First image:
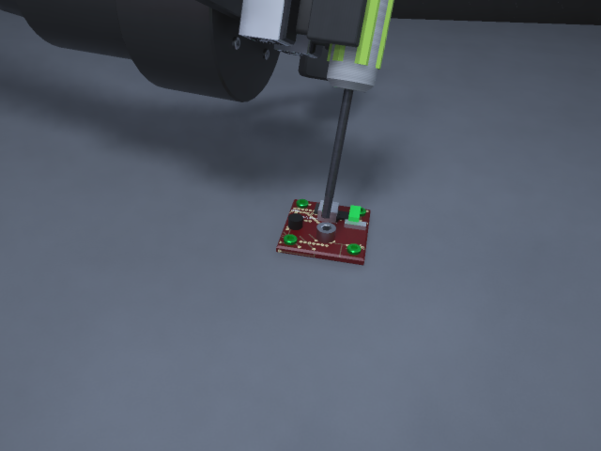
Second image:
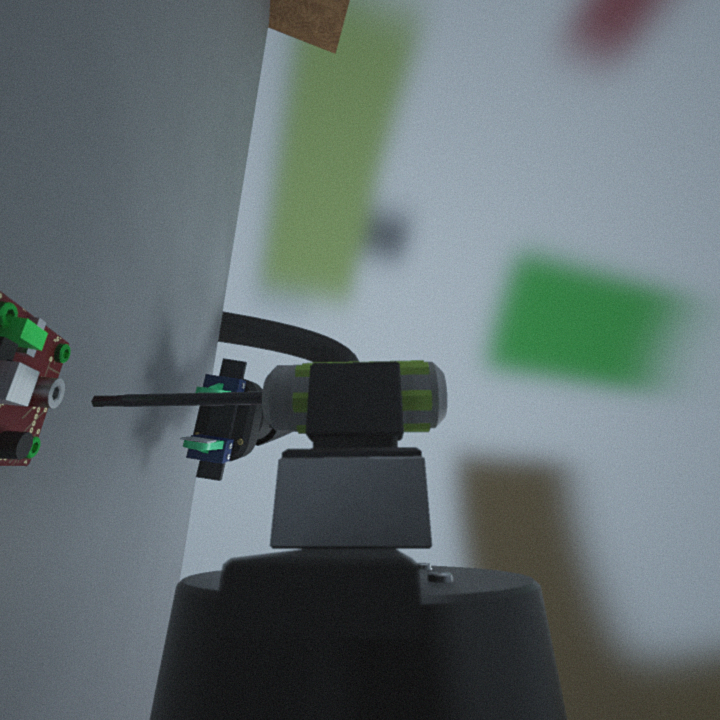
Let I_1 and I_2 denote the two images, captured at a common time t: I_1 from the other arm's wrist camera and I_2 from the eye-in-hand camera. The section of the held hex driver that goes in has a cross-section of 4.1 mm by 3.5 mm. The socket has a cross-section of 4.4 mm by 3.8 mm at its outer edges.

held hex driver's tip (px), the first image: [325, 217]
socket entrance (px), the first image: [326, 227]
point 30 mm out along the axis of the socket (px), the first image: [331, 171]
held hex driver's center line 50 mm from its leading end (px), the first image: [345, 105]
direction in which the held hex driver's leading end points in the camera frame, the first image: [-0.16, 0.95, 0.25]
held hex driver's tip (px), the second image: [95, 401]
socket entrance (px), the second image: [56, 393]
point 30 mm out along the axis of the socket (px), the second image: [165, 403]
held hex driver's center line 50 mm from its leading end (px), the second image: [248, 398]
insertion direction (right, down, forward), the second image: [-0.95, -0.14, -0.28]
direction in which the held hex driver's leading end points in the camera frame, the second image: [-1.00, 0.03, 0.05]
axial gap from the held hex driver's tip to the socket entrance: 8.7 mm
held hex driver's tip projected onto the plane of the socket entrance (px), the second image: [63, 398]
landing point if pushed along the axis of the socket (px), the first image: [323, 233]

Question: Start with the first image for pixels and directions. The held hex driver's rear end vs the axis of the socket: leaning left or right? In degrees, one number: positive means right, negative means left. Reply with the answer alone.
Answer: 5

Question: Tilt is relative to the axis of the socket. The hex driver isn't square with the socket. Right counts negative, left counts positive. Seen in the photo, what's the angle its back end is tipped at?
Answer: -5°

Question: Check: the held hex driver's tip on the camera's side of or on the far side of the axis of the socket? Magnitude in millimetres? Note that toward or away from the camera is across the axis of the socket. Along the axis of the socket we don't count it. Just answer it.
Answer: camera's side, 4.7 mm

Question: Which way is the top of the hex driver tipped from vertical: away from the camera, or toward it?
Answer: away

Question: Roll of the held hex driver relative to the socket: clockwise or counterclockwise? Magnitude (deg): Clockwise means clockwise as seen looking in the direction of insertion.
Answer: Unclear from this view: somewhere between 25° clockwise and 11° counterclockwise. I'd look again from closer, or from another side.
